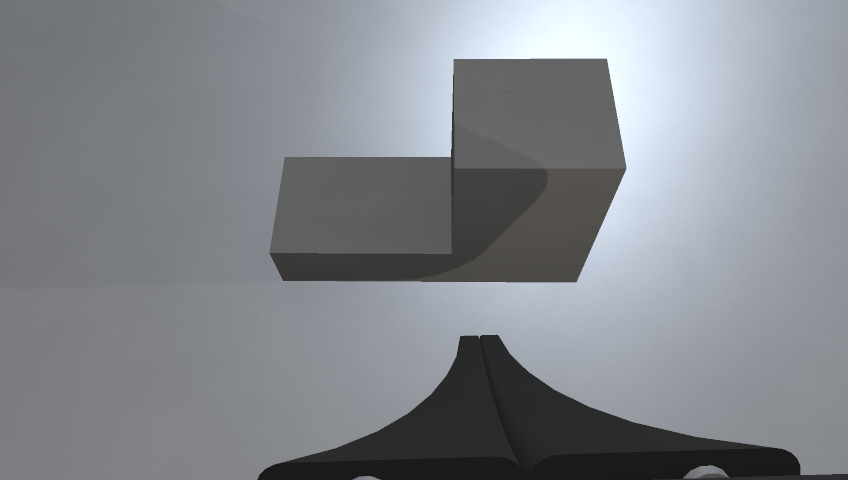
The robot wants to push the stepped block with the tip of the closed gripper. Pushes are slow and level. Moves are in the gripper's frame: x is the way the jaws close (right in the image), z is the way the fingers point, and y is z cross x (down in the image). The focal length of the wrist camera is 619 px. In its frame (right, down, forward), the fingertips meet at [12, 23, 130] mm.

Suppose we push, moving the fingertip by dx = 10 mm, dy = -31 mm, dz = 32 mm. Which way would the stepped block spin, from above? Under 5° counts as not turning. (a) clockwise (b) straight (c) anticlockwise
c

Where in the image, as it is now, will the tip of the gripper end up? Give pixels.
[507, 178]

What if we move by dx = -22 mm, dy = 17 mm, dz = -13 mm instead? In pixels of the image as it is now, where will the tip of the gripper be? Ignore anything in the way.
[372, 466]

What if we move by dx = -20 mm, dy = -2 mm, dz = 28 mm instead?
[390, 297]
